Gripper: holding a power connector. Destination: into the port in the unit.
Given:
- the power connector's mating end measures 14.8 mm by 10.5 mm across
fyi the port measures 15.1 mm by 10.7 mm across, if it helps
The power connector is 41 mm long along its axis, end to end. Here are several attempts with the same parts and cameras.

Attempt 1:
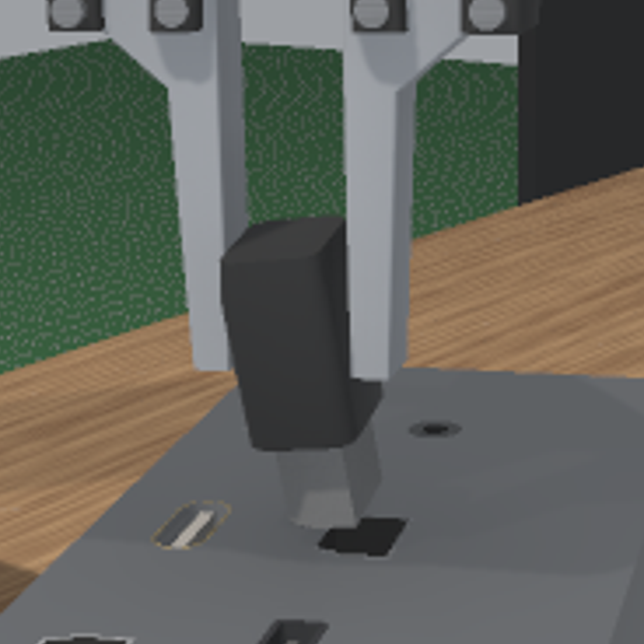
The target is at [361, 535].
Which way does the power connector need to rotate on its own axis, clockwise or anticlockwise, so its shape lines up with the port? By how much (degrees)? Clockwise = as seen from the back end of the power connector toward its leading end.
1° anticlockwise
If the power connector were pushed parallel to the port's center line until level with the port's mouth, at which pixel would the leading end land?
[336, 536]

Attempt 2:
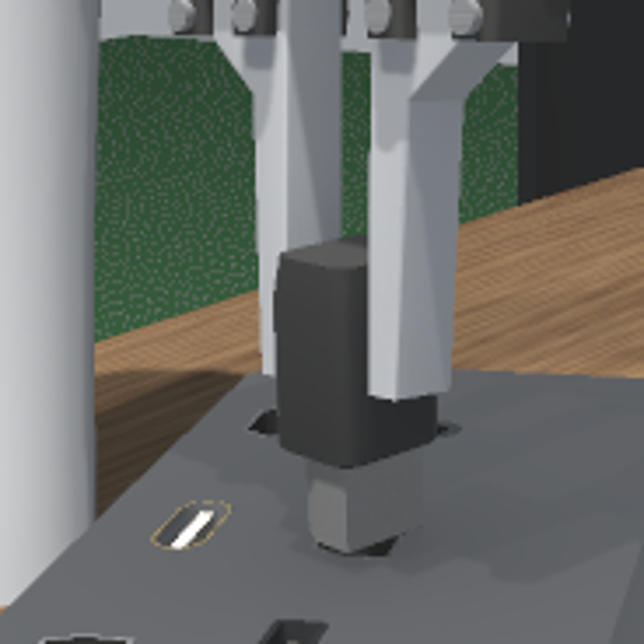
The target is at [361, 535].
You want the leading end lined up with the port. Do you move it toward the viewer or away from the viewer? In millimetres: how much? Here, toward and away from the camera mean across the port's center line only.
5 mm away
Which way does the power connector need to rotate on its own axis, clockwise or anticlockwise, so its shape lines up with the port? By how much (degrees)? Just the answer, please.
33° anticlockwise
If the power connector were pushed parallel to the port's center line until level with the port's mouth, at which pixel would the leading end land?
[361, 547]

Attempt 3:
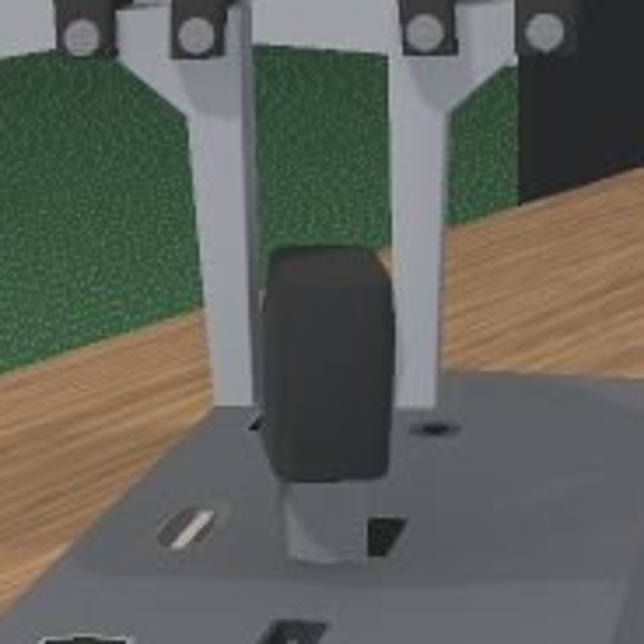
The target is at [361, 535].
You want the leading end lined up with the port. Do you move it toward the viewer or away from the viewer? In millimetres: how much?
7 mm away
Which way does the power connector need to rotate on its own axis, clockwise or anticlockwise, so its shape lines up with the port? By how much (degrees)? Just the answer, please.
25° clockwise
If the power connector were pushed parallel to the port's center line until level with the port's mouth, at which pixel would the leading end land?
[320, 555]

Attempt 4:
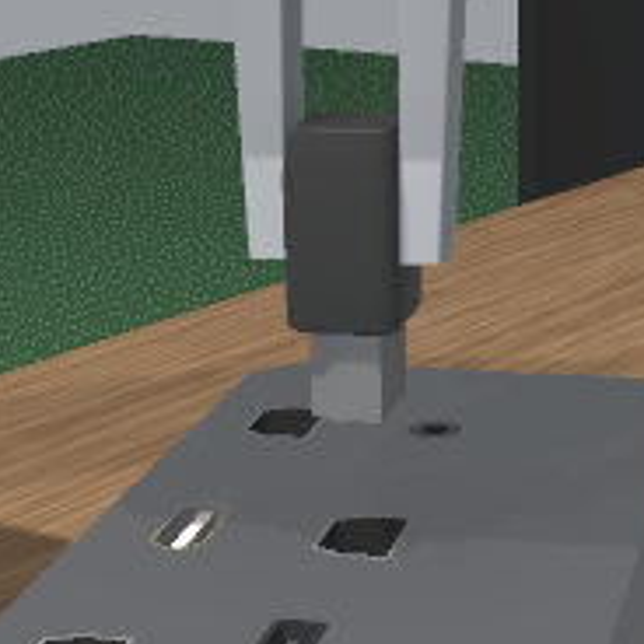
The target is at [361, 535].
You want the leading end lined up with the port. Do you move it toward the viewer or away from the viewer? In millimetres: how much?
0 mm
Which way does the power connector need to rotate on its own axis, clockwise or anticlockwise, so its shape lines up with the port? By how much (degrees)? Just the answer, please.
0°
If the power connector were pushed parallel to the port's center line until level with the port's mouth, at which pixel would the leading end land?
[362, 535]
